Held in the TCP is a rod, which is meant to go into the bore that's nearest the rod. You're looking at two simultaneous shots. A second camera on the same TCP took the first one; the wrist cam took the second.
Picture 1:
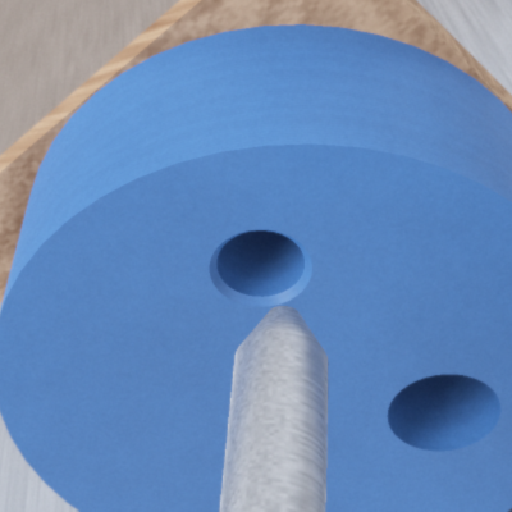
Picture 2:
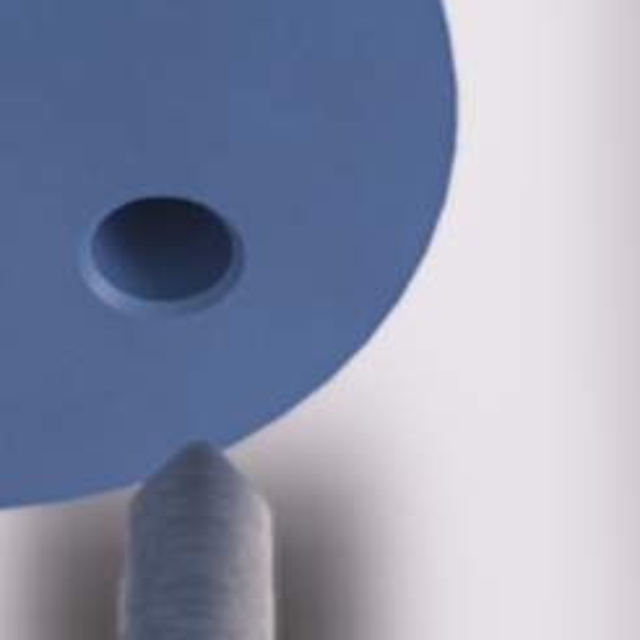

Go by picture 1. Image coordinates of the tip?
[284, 316]
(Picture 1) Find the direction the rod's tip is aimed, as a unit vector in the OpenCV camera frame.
[0.08, -0.61, 0.79]
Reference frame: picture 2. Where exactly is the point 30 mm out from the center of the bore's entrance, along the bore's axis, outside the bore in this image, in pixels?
[155, 625]
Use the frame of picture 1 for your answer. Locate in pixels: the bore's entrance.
[260, 269]
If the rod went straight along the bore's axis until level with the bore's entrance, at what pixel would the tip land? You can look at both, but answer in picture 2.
[199, 315]
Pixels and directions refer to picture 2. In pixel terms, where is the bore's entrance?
[162, 258]
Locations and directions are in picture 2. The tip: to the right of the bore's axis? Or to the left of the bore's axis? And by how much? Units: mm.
right, 2.7 mm
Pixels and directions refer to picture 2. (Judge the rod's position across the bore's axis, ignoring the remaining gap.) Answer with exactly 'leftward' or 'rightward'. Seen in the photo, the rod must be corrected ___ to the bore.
leftward
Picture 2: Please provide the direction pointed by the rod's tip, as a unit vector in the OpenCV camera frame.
[0.03, -0.41, 0.91]
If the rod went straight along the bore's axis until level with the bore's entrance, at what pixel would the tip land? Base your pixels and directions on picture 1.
[280, 230]
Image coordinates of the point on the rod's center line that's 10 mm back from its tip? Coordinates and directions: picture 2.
[197, 575]
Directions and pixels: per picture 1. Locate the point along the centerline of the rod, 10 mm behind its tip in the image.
[279, 400]
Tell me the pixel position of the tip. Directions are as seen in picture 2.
[200, 461]
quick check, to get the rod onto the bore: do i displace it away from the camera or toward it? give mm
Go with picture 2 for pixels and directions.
toward the camera, 5.6 mm
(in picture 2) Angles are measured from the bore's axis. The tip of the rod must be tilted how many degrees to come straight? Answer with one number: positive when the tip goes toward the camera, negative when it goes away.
+7°
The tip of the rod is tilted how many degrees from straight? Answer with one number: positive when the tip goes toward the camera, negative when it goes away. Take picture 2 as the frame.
-7°
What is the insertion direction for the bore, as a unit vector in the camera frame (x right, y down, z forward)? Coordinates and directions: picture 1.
[0.00, -0.52, 0.85]
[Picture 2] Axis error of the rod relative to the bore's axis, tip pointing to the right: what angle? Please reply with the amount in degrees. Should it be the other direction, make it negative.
1
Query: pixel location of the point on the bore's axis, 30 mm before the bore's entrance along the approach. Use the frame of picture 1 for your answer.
[264, 494]
